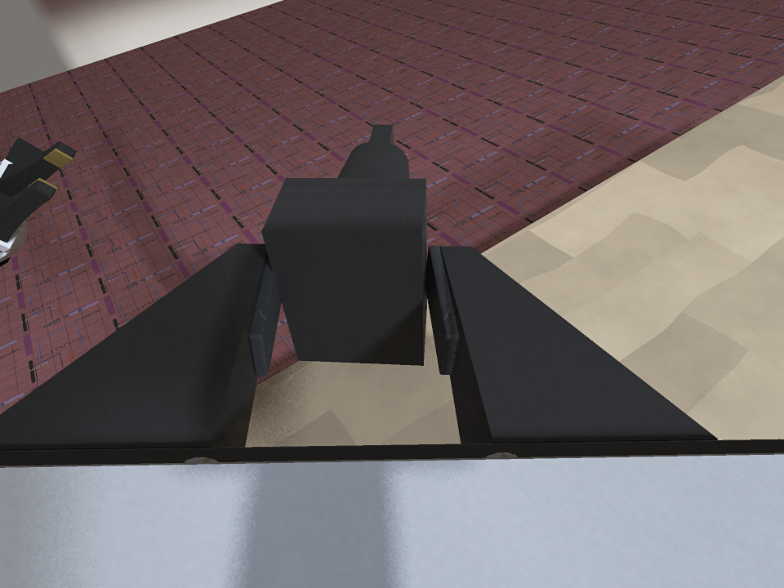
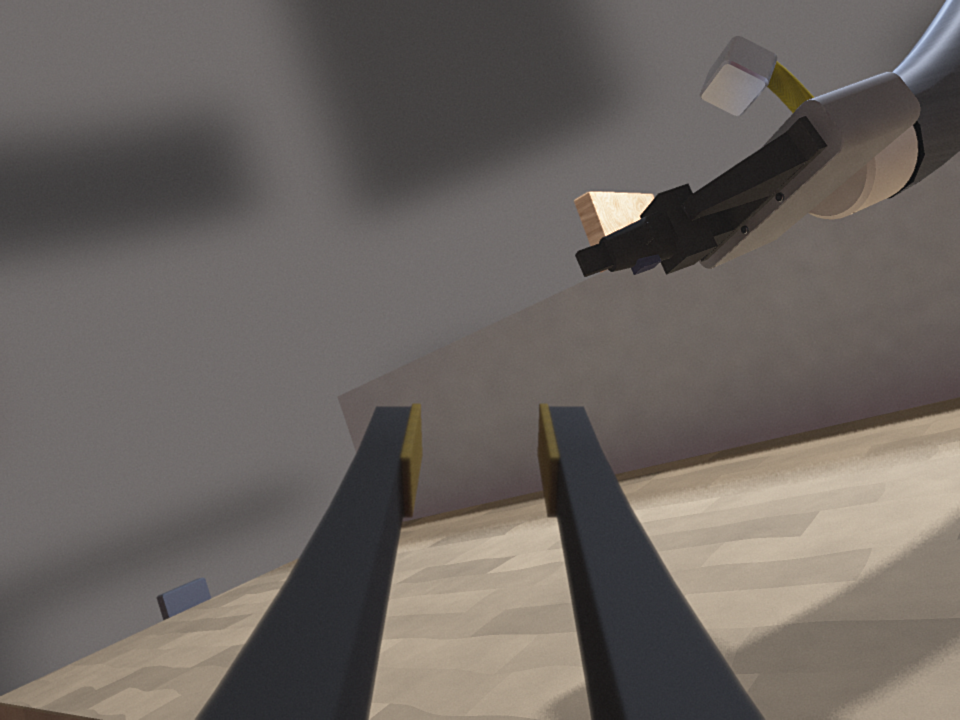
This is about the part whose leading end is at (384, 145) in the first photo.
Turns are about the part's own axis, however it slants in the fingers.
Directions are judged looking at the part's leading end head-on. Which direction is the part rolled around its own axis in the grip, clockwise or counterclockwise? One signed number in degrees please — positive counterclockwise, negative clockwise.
-6
